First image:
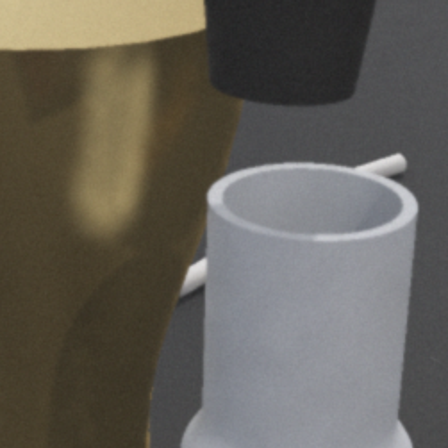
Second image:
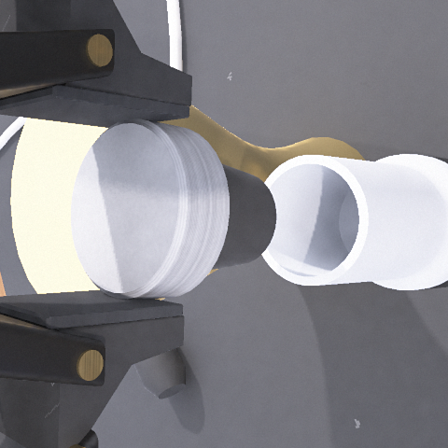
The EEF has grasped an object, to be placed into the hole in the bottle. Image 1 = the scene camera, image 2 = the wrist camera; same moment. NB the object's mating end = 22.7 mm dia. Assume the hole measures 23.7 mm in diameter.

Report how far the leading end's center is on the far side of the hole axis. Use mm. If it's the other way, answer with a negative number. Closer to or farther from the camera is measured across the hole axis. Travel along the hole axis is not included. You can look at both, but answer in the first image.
4.3

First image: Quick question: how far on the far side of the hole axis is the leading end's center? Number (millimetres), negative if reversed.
4.3
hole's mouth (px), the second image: [306, 220]
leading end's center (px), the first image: [282, 85]
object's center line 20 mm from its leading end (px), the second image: [166, 212]

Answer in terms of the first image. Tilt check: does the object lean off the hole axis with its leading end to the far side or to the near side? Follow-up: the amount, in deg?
2.0° to the near side

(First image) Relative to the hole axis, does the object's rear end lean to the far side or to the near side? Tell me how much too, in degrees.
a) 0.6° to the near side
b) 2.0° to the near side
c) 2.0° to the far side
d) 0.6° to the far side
c
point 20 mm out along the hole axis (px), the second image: [242, 218]
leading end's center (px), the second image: [238, 218]
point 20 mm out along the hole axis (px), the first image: [321, 48]
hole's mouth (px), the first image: [312, 199]
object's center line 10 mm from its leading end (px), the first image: [288, 6]
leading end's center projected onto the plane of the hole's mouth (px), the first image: [277, 186]
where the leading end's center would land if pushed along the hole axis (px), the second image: [280, 219]
